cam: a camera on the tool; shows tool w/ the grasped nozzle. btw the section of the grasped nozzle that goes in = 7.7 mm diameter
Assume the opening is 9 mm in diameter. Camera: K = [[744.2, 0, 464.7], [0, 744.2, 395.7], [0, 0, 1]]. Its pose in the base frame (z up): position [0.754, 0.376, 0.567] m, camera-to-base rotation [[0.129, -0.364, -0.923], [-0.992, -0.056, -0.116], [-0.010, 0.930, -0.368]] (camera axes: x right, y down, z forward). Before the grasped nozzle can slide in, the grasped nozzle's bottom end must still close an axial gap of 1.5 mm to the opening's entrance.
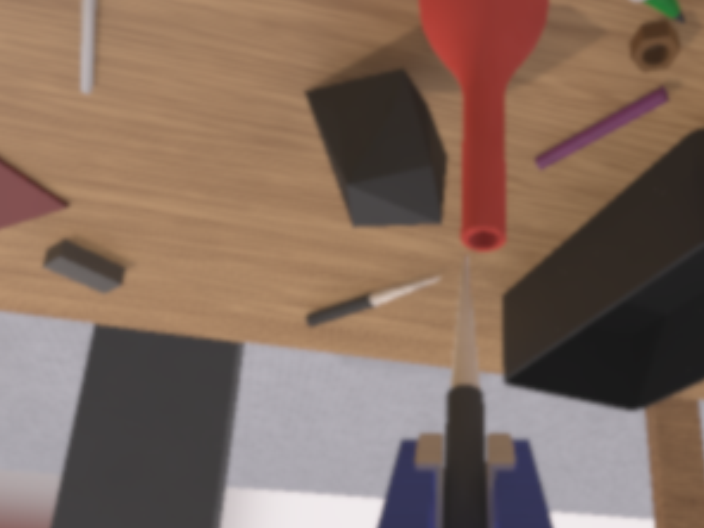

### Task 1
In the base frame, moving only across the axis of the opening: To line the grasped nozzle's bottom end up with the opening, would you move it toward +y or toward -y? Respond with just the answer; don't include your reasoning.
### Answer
-y
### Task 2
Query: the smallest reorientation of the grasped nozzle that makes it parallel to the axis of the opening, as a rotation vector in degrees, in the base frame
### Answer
[2, -16, 0]
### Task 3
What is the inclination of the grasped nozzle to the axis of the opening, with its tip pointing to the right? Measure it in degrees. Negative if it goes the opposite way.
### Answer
-1
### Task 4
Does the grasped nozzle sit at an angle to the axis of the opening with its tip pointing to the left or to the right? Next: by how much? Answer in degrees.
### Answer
1 deg left
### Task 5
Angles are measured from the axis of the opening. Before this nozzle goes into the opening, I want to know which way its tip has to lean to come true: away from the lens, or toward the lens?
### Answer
Toward the lens
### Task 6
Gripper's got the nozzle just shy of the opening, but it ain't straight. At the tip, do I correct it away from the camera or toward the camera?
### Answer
Toward
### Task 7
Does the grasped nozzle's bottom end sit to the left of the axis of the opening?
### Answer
Yes
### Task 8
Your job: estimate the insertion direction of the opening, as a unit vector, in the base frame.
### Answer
[0.00, 0.00, -1.00]
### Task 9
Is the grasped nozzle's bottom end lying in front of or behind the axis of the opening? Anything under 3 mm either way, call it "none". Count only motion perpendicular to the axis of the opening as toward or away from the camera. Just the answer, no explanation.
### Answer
Behind
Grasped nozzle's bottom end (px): [465, 255]
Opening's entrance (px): [483, 240]
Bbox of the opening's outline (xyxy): [468, 231, 499, 248]
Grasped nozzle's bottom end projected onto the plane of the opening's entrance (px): [465, 251]
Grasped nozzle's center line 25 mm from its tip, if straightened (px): [464, 332]
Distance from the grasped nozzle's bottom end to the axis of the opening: 8 mm
